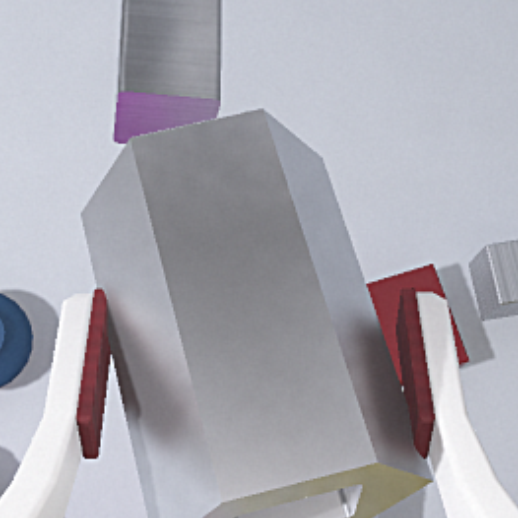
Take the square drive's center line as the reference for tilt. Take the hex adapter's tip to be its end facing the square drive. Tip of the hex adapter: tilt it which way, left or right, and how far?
14° to the right
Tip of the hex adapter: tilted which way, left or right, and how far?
14° to the left
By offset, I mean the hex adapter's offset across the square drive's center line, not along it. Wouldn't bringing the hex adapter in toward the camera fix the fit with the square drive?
No
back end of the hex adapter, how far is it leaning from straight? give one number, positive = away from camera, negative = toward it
-5°
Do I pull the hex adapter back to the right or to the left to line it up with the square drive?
left
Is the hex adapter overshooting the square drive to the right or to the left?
right
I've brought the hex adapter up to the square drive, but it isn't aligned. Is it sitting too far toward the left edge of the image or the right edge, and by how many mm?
The right edge, 4.7 mm
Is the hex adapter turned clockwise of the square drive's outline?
No.
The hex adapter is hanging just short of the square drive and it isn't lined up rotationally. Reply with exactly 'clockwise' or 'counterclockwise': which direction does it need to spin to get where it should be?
clockwise
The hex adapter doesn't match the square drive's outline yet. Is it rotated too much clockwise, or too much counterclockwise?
It's rotated too much counterclockwise.
